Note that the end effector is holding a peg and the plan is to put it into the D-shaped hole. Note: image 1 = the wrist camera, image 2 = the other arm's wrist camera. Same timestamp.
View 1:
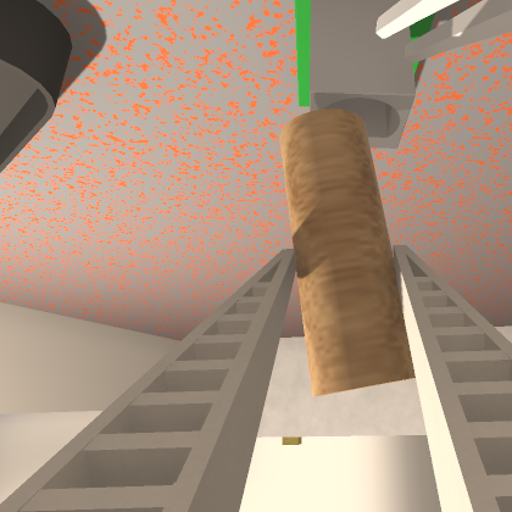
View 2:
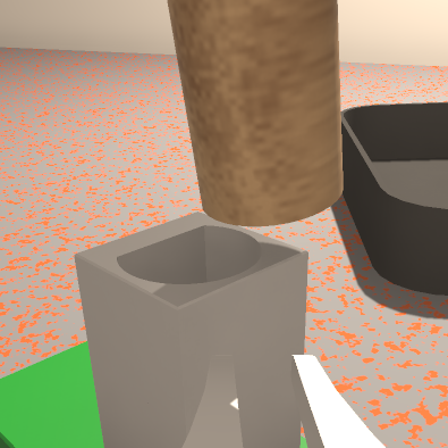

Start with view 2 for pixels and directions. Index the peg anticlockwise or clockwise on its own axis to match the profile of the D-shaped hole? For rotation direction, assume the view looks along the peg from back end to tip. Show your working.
Across its tip, its midline runs from (228, 183) to (317, 202)
Matched to the D-shaped hole, that would run from (232, 181) to (313, 205)
So it's rolled about 6° anticlockwise
So: clockwise
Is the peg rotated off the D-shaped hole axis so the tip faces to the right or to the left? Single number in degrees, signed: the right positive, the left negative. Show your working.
Tip at (270, 192)
30 mm back along its center line: (253, 26)
If it were straight, that would be at (272, 21)
The difference has a component of 19.5 px to the left
At about 5.94 px/mm, that's 19.5 / 5.94 = 3.3 mm
Its back end leans asin(3.3 / 30) = 6° that way, so its tip points to the right
So: 6
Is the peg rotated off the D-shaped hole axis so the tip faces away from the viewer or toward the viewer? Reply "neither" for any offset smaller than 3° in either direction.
away
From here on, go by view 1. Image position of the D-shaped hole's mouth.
(358, 123)
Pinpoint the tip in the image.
(322, 134)
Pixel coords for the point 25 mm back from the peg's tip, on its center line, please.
(335, 206)
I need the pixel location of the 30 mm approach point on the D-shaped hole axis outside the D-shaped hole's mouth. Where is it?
(360, 201)
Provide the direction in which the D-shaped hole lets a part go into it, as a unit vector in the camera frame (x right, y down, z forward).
[-0.02, -0.92, 0.39]
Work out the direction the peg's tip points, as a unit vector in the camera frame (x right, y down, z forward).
[-0.17, -0.91, 0.37]
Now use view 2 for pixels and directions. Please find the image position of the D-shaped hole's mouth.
(189, 251)
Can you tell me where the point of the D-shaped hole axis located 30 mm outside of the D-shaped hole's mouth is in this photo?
(180, 97)
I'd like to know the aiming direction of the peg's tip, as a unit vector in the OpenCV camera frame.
[0.16, 0.80, 0.58]
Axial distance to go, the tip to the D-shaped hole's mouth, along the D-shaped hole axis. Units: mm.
11.6 mm
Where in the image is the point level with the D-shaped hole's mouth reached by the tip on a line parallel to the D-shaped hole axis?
(270, 248)
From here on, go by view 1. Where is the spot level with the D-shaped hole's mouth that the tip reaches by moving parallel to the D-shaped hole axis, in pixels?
(323, 104)
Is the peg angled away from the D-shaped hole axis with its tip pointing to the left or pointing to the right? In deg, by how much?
8° left
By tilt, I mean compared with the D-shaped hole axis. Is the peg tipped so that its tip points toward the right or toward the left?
Its tip points toward the left.
